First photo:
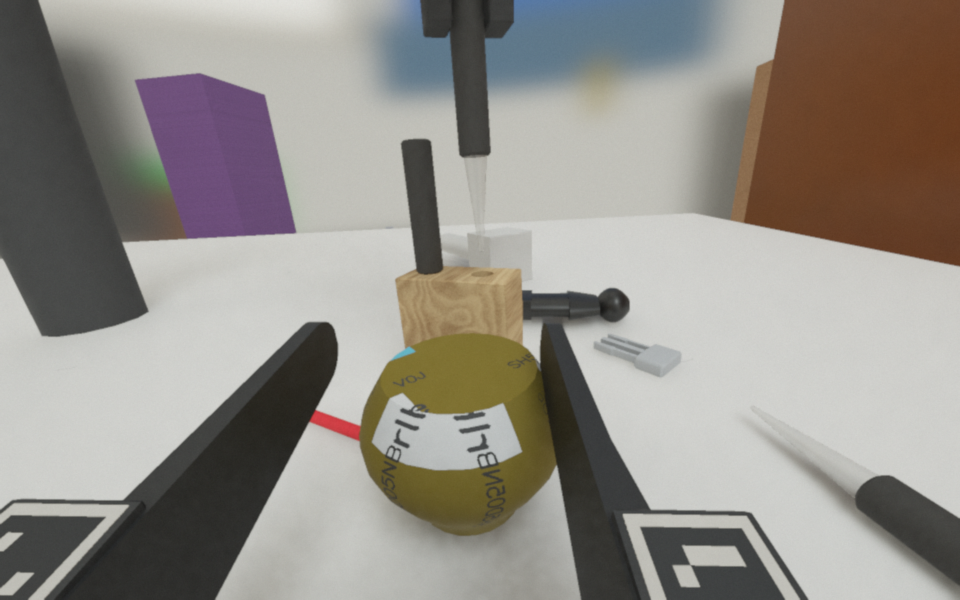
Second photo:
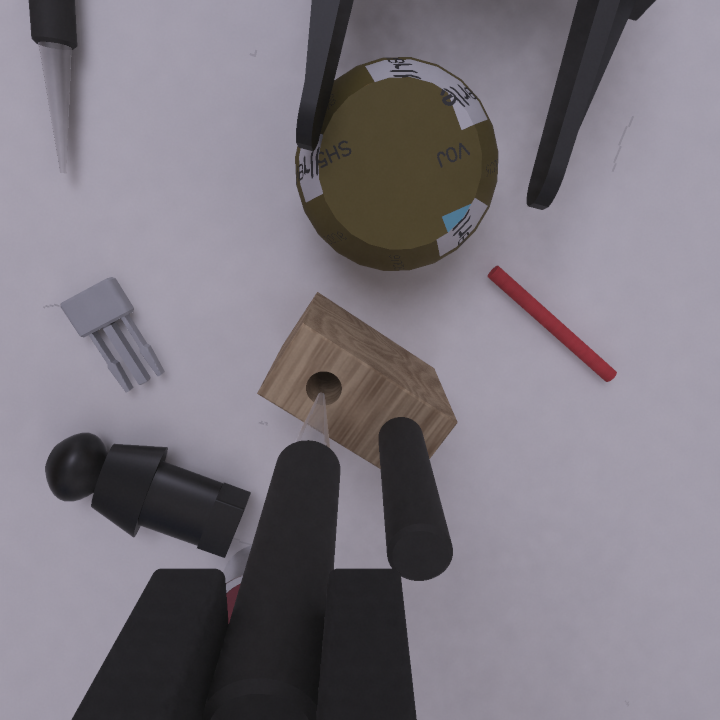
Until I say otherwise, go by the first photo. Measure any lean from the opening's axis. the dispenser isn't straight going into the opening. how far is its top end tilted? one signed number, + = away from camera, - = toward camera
+2.2°
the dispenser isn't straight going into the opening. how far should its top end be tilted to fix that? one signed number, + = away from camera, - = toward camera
-2.2°
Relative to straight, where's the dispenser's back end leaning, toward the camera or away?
It's leaning away from the camera.
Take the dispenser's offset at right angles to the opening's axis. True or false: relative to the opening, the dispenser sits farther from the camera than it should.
False
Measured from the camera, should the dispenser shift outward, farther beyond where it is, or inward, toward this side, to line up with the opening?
Outward
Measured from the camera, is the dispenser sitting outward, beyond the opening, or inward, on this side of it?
Inward
